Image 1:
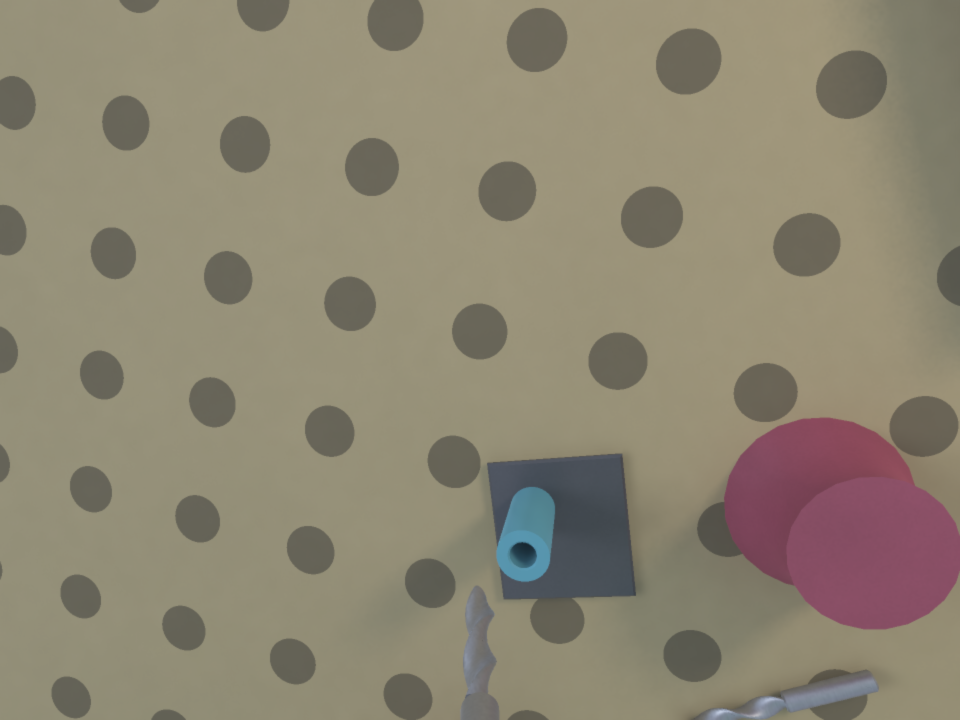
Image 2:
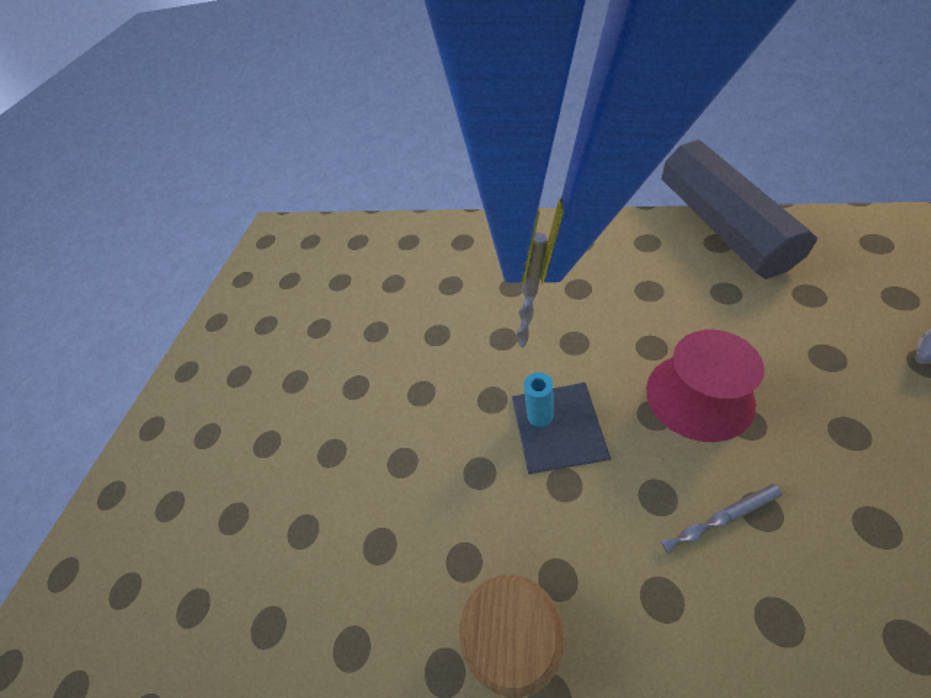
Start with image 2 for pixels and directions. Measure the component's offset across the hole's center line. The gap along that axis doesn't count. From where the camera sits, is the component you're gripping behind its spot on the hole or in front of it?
Behind
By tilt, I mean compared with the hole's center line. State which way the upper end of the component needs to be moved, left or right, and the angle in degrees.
Left, 9.5 degrees
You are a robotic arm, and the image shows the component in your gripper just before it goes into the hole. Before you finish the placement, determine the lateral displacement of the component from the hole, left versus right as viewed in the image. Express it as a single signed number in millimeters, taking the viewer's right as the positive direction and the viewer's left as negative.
-6.6 mm
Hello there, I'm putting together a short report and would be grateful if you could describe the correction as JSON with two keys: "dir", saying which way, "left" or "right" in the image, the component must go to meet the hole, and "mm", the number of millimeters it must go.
{"dir": "right", "mm": 6.6}
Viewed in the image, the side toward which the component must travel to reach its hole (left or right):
Right
